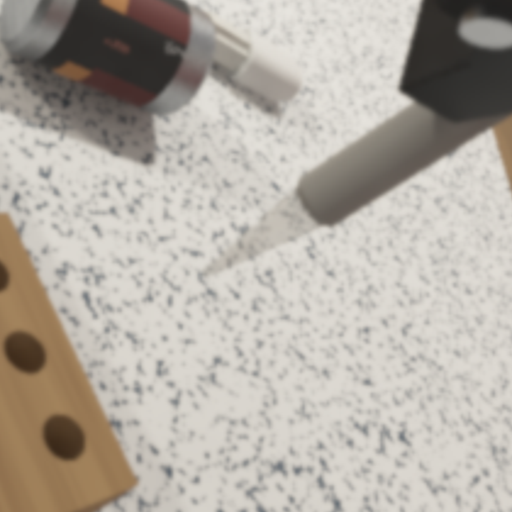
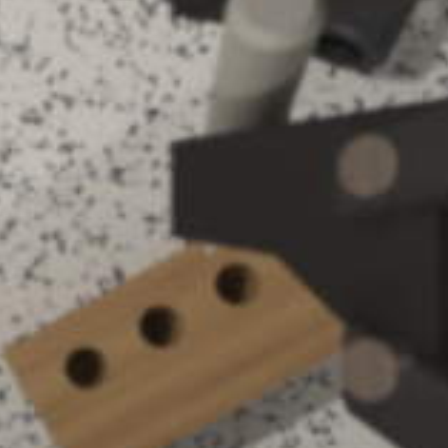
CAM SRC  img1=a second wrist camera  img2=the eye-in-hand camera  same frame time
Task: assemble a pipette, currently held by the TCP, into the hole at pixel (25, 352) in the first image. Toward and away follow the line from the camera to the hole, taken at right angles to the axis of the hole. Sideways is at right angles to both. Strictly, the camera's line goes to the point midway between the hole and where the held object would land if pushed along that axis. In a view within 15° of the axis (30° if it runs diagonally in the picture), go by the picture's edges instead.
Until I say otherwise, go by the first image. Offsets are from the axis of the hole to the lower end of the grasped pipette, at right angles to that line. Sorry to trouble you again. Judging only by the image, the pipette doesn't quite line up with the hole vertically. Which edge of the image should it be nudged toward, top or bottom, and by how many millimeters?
Top, 8.8 mm
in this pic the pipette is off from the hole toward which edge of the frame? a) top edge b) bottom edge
b
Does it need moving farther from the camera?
No.
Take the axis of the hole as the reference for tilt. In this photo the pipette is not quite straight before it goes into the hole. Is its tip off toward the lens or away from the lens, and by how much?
Toward the lens, 15°
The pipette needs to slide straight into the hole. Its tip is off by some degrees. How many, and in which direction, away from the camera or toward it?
15 degrees, toward the camera.
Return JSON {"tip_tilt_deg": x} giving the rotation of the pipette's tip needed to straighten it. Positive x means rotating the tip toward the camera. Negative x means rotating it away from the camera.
{"tip_tilt_deg": -15}
